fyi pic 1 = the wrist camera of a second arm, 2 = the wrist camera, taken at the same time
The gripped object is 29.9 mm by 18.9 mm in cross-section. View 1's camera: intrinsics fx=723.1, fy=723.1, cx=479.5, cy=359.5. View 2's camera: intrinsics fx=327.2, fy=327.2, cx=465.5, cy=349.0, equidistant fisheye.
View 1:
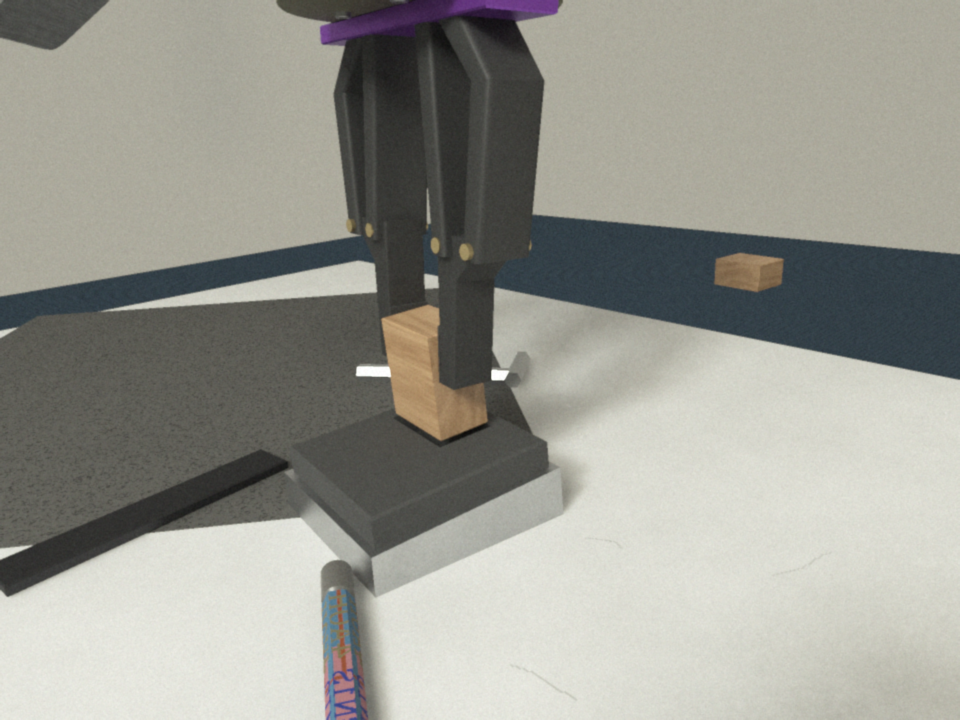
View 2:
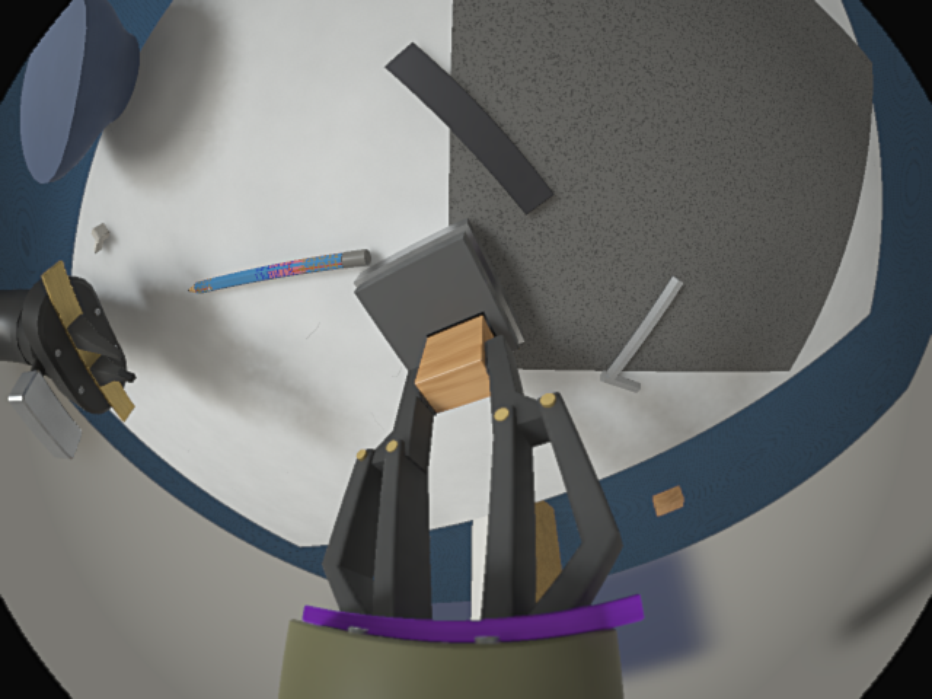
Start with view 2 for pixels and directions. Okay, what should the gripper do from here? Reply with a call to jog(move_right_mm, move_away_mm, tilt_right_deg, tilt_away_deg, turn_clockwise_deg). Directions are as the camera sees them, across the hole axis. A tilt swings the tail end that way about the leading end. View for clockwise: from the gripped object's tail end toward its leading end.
jog(0.1, -0.2, 0, 0, 0)
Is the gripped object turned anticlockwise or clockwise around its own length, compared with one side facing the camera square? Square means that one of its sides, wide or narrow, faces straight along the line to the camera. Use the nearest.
Anticlockwise
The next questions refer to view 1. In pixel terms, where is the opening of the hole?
(440, 421)
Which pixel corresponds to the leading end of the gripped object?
(440, 418)
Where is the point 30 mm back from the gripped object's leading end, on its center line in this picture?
(430, 337)
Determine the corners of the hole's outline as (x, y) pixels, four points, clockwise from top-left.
(392, 417), (441, 399), (491, 426), (439, 447)
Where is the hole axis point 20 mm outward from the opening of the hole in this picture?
(433, 369)
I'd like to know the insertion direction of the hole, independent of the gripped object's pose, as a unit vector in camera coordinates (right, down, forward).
[0.10, 0.93, 0.36]
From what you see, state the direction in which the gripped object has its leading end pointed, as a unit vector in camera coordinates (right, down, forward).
[0.10, 0.93, 0.36]
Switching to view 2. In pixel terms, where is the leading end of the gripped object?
(463, 341)
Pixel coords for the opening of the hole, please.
(463, 340)
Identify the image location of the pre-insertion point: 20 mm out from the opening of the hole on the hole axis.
(461, 363)
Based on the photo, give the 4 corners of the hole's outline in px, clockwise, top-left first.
(425, 335), (483, 311), (501, 344), (445, 366)
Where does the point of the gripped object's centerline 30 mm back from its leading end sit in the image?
(458, 379)
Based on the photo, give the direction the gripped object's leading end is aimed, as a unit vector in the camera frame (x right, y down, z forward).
[0.05, -0.55, 0.83]
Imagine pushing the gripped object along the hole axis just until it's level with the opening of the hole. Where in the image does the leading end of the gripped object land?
(463, 340)
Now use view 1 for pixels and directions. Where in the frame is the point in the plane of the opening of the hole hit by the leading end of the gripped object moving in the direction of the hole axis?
(441, 421)
